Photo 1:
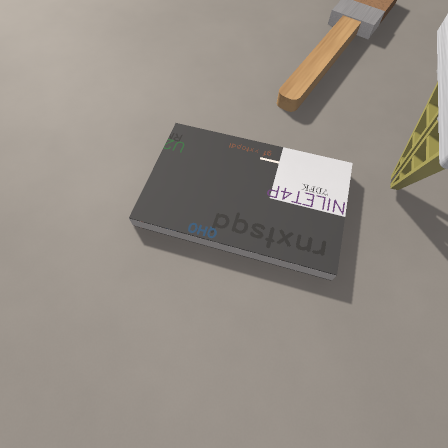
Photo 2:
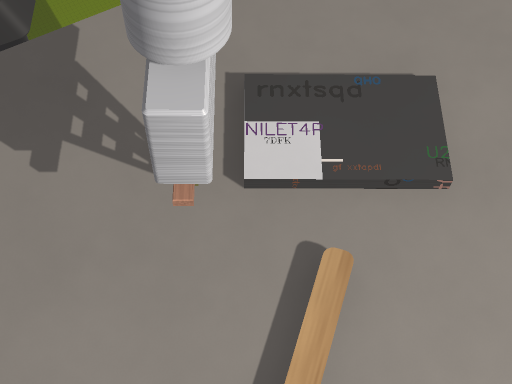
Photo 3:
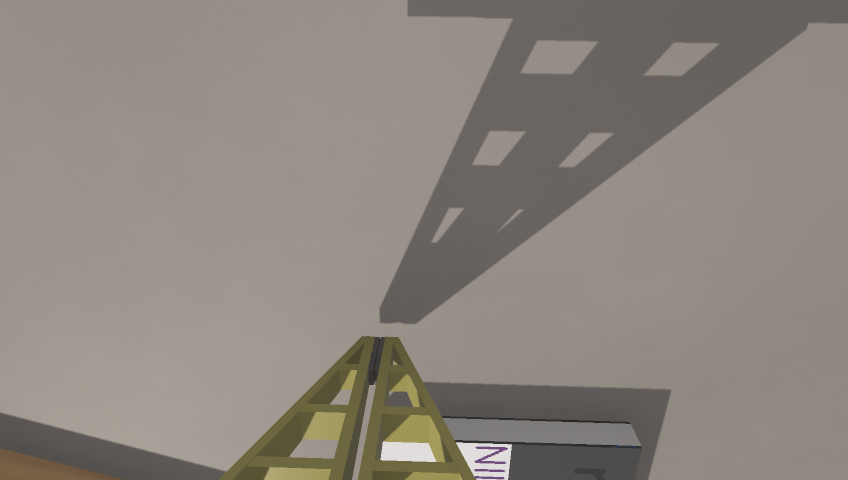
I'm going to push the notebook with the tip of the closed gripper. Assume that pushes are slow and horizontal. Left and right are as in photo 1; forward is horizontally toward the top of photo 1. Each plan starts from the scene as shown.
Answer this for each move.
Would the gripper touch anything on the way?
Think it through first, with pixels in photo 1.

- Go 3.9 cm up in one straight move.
Path of the gripper's tip: (394, 183) to (427, 144)
Height above the table: 0.5 cm to 4.4 cm
Nothing is in the way.
Answer: No.

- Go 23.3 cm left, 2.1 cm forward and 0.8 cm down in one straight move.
Path of the gripper's tip: (394, 183) to (62, 164)
Height above the table: 0.5 cm to -0.3 cm
After 2.8 cm, a finger hits the notebook at (351, 169).
Answer: Yes.
